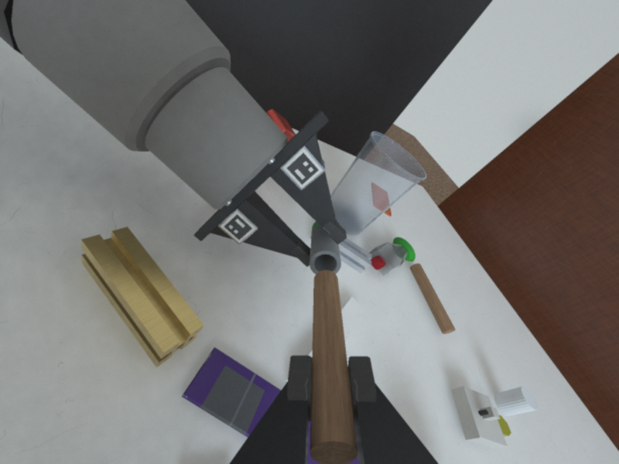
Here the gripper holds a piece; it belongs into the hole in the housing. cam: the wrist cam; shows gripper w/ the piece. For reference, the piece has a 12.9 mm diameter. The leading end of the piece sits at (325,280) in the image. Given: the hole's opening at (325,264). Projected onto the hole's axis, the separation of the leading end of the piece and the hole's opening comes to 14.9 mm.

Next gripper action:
It's lined up and straight, so push it straight in.

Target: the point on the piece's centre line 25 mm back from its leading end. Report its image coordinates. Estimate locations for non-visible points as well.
(327,314)

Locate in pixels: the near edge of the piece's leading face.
(325,270)

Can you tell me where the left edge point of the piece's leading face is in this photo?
(313,280)

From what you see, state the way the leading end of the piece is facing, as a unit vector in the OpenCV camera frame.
[0.03, -0.45, 0.89]

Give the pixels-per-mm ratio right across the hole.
1.7

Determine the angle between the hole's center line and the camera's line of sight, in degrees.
34

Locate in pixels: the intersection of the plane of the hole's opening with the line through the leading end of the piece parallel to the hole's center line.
(325,264)

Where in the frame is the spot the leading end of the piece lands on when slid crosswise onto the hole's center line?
(325,280)

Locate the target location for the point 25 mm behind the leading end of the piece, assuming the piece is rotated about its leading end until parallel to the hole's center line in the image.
(327,314)
